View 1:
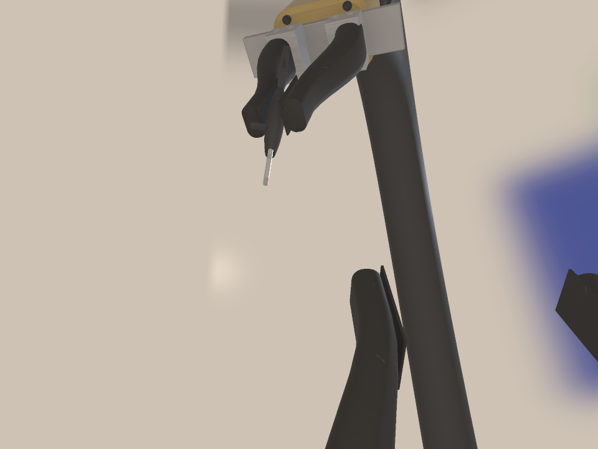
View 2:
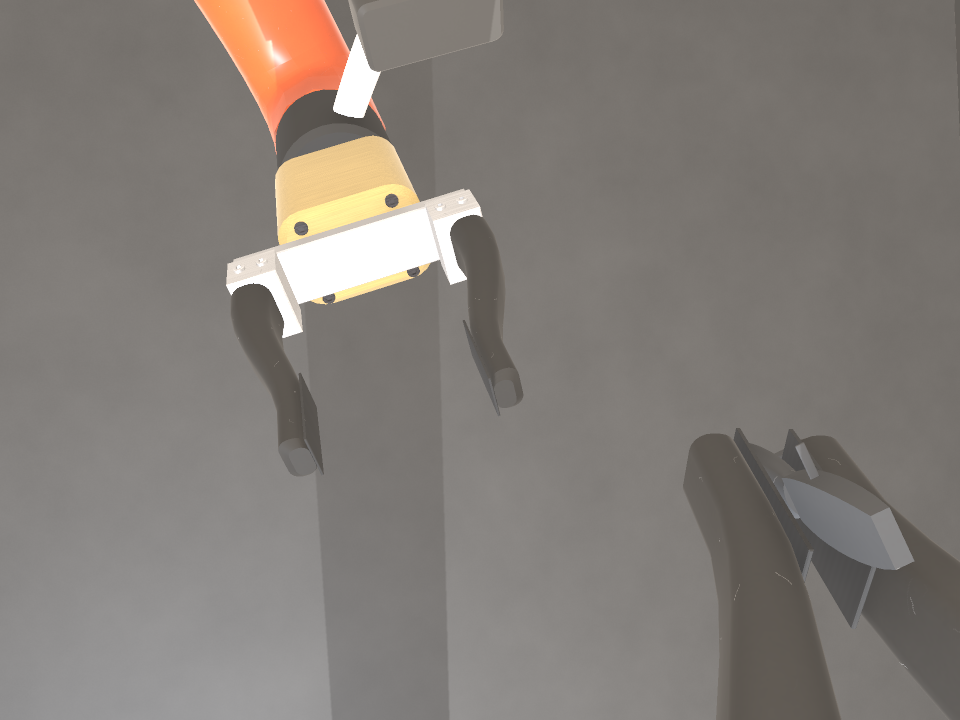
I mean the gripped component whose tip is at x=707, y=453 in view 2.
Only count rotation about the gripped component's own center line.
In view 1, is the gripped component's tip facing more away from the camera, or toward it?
Toward
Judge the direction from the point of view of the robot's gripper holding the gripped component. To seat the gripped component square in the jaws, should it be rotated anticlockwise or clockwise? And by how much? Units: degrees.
26° clockwise
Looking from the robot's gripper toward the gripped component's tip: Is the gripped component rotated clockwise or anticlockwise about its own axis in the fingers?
Anticlockwise
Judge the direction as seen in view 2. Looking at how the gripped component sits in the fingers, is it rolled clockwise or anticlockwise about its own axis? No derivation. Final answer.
Anticlockwise
